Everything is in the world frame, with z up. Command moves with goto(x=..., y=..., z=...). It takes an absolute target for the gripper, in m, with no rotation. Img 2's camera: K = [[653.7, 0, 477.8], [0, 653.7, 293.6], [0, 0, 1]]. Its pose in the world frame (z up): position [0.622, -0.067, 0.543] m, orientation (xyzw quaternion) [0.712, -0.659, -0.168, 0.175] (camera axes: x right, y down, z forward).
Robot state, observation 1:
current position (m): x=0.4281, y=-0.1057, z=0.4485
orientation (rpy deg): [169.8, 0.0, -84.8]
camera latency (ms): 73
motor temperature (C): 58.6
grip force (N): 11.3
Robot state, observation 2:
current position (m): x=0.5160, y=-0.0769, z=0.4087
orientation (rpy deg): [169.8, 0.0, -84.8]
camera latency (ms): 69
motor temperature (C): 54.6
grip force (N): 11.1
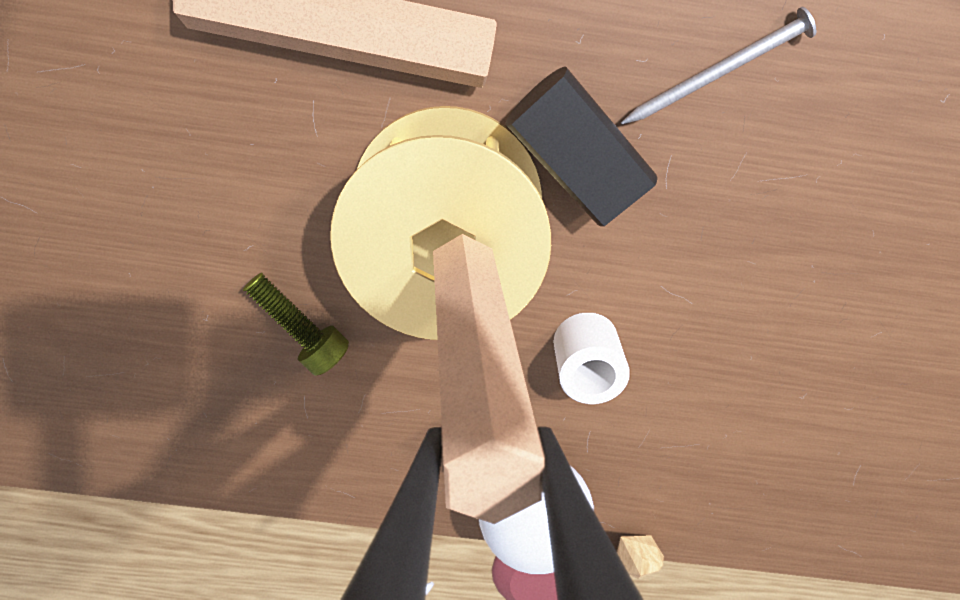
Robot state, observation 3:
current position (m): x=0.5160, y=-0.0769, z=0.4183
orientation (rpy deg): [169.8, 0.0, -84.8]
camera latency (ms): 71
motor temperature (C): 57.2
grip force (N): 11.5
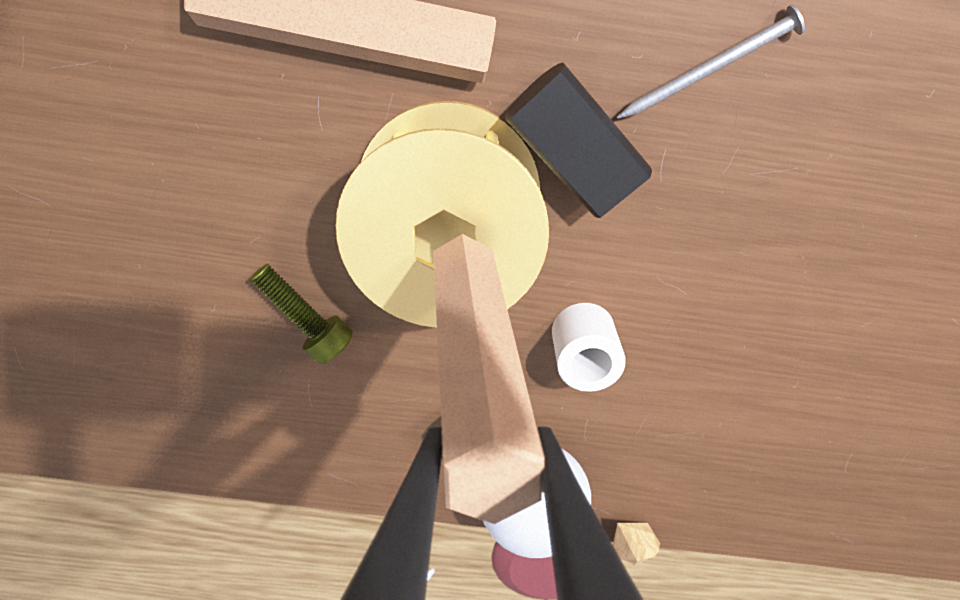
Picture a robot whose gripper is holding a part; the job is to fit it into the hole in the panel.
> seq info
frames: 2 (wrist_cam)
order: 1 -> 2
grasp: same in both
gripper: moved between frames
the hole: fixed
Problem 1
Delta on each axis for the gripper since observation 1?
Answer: x=0.0879, y=0.0288, z=-0.0302
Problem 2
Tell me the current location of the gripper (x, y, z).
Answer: x=0.5160, y=-0.0769, z=0.4183
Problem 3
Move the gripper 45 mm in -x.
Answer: goto(x=0.4710, y=-0.0769, z=0.4183)
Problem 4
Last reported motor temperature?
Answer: 57.2 C
